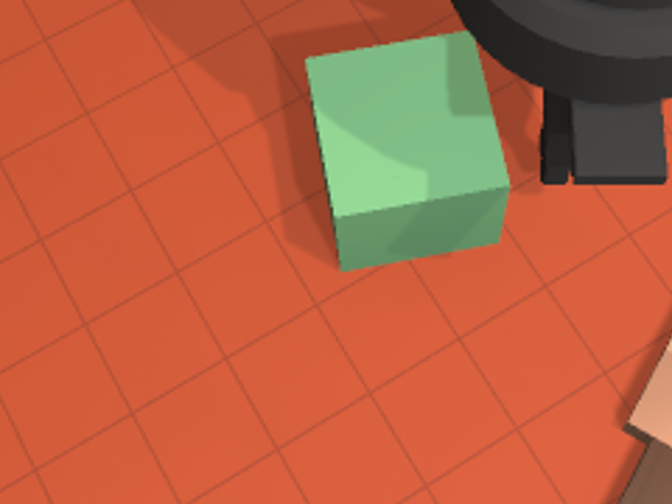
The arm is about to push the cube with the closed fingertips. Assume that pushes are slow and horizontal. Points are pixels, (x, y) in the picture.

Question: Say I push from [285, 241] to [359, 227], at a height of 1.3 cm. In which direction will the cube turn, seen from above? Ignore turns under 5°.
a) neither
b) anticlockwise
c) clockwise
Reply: b
